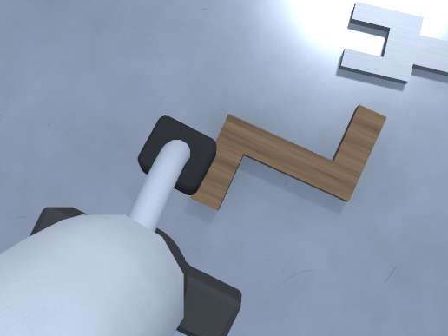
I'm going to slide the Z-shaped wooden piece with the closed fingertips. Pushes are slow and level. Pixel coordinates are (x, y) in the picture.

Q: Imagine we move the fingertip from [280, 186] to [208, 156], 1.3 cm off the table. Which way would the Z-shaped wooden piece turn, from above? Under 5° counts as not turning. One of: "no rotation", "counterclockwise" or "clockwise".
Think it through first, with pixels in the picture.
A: In the picture, it goes mostly left.
The center of mass is at [287, 158].
The push's line passes below the center of mass.
Pushing left, below the center of mass, turns it clockwise.
Answer: clockwise
